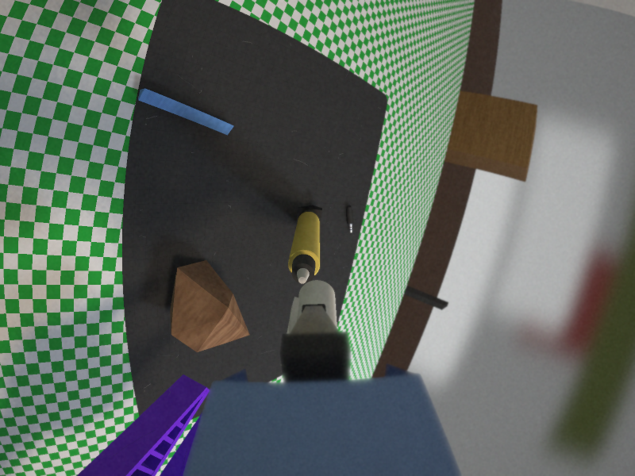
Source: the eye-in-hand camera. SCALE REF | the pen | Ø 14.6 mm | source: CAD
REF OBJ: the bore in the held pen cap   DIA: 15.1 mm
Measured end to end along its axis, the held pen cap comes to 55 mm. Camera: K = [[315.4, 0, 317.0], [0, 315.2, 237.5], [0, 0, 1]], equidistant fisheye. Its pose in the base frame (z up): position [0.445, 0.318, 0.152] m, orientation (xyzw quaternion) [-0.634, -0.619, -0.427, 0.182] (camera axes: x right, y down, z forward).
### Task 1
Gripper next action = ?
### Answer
Shift the held pen cap 8.1 mm left and 1.7 mm away from the camera. Then push it straight on.
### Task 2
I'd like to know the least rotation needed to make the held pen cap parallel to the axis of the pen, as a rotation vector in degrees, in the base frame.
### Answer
[-1, 0, 0]
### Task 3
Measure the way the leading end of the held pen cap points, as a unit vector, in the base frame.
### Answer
[0.00, 0.78, -0.62]
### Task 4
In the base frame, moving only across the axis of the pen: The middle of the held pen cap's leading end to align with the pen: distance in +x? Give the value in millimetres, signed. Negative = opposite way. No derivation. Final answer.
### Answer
2.3
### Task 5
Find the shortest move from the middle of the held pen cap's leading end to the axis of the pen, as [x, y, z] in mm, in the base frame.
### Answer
[2.3, -5.0, -6.2]
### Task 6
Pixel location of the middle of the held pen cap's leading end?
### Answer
[316, 295]
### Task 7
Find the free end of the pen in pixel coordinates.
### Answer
[302, 280]
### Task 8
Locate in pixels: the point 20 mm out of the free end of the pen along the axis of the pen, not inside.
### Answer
[300, 297]
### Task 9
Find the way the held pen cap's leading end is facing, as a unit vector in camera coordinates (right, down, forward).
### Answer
[0.02, -0.32, 0.95]
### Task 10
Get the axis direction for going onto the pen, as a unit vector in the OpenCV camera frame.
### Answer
[0.00, -0.32, 0.95]
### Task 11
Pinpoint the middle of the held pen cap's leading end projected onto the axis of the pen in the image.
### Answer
[300, 297]
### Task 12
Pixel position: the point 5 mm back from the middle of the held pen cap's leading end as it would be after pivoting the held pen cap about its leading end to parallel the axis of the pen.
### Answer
[316, 300]
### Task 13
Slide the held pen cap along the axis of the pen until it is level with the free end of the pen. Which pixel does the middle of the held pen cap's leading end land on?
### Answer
[317, 278]
